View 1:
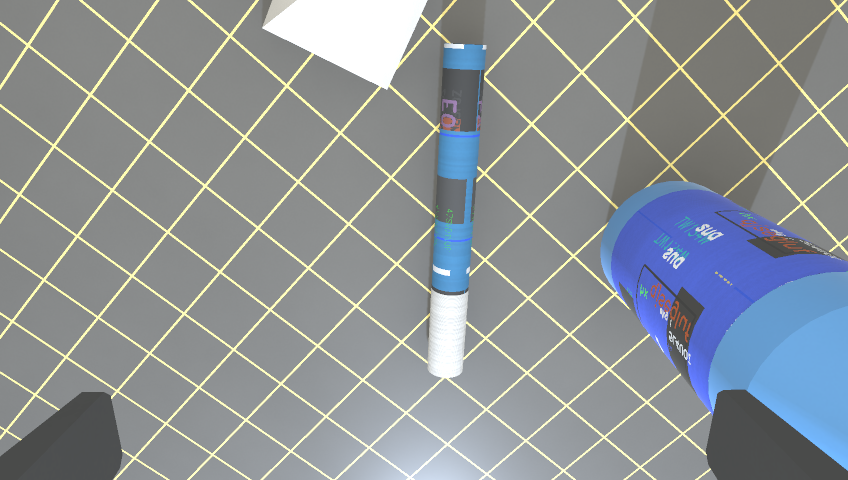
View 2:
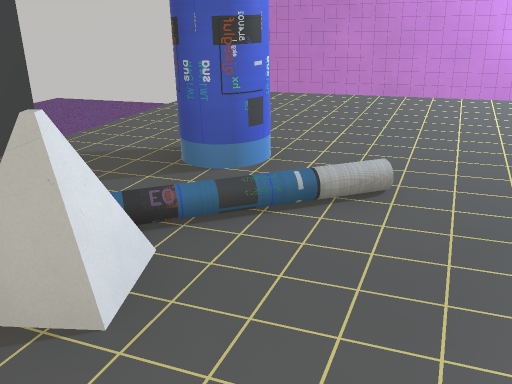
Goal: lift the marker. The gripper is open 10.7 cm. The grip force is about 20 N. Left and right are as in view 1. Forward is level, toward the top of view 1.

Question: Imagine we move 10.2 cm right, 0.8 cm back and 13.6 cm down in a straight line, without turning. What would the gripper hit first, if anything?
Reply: The bottle
